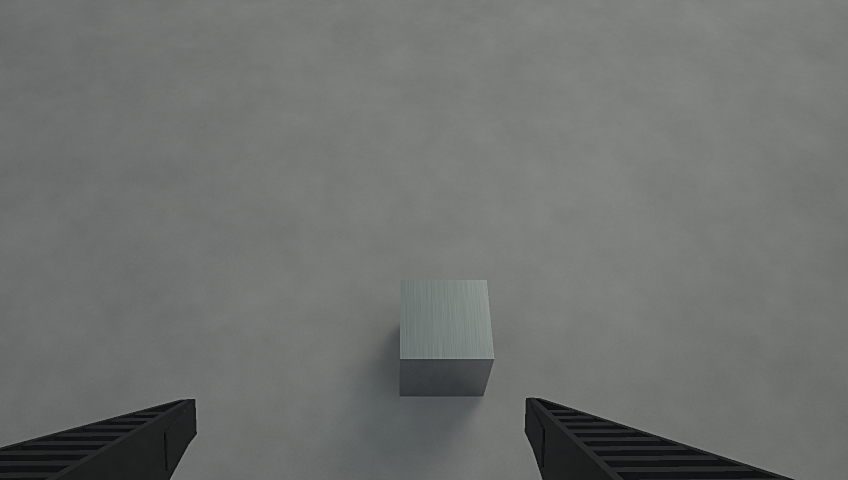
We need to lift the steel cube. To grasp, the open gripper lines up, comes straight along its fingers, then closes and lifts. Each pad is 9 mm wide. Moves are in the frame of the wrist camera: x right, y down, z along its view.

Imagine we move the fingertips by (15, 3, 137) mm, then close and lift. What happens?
It's held firmly, and lifts cleanly.
